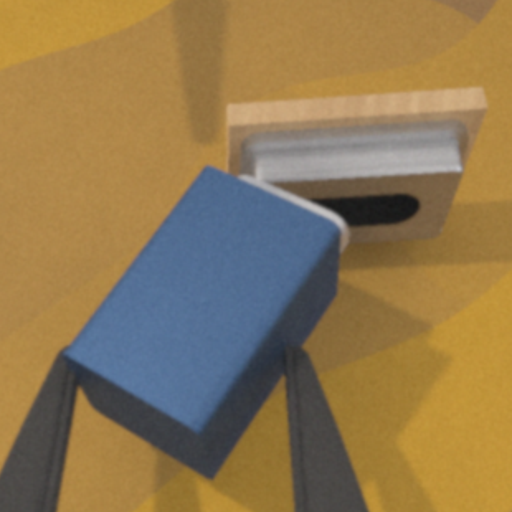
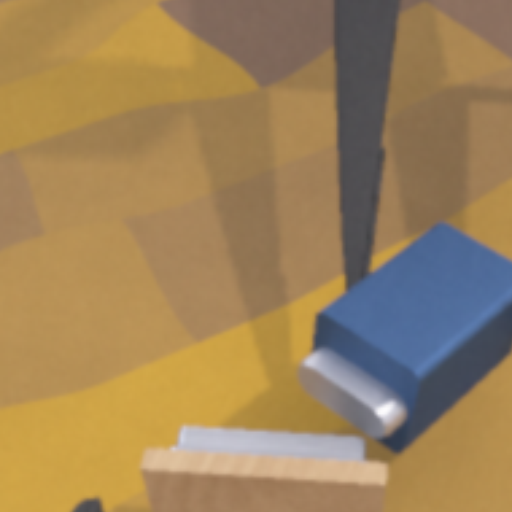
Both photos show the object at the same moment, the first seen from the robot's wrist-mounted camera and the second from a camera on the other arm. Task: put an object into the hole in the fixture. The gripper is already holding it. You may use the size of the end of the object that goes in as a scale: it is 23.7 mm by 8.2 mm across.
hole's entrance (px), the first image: [351, 212]
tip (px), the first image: [290, 207]
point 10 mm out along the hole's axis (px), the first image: [358, 256]
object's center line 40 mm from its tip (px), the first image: [161, 389]
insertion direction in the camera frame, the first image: [-0.01, -0.90, 0.44]
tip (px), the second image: [340, 401]
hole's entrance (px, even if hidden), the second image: [274, 464]
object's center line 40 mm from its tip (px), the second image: [458, 304]
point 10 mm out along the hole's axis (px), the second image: [279, 426]
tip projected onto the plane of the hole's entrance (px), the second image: [337, 429]
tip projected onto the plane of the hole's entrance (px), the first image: [287, 174]
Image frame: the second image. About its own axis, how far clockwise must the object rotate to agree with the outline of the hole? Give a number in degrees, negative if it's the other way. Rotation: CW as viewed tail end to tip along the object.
4
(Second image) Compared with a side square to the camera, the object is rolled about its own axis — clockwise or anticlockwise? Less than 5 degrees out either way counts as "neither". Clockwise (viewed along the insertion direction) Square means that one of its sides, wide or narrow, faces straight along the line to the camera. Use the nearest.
clockwise
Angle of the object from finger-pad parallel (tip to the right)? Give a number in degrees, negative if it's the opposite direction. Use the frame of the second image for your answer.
-32
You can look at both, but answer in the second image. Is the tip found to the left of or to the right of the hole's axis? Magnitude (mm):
right, 11.7 mm
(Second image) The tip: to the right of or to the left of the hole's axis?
right
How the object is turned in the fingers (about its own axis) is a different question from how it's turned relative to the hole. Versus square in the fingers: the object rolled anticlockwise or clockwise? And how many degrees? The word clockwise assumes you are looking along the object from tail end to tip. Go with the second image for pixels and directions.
anticlockwise, 6 degrees
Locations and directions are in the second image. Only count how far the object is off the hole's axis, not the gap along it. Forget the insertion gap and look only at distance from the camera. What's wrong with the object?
Too close to the camera.
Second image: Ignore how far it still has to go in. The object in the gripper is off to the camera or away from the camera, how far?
To the camera, 13.3 mm.
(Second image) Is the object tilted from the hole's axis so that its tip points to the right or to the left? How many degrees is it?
left, 36 degrees
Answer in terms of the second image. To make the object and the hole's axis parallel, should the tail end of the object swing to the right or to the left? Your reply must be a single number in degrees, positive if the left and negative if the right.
36
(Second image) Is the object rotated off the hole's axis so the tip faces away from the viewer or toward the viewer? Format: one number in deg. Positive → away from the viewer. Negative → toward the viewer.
-1
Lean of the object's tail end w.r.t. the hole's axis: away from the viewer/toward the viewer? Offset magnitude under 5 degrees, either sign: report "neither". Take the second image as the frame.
neither
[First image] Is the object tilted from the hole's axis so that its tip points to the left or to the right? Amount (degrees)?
right, 36 degrees
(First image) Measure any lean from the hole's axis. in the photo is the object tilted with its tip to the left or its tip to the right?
right
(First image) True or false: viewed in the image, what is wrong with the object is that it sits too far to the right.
False
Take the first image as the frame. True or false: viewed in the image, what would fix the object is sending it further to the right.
True
